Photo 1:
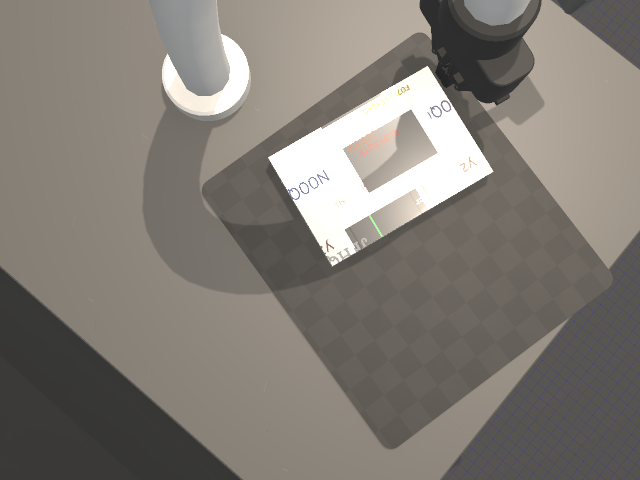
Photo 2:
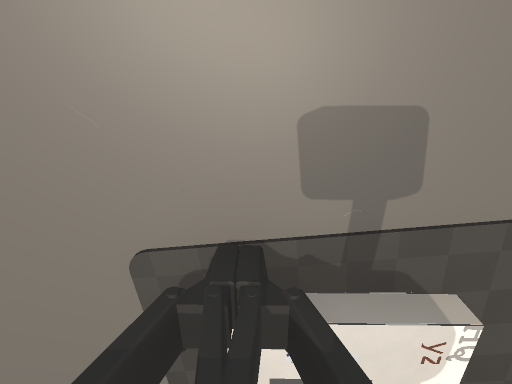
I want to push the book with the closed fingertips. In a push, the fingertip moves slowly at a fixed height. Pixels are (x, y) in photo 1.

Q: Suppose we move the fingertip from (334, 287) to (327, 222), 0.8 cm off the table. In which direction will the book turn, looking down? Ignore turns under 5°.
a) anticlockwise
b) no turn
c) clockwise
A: c
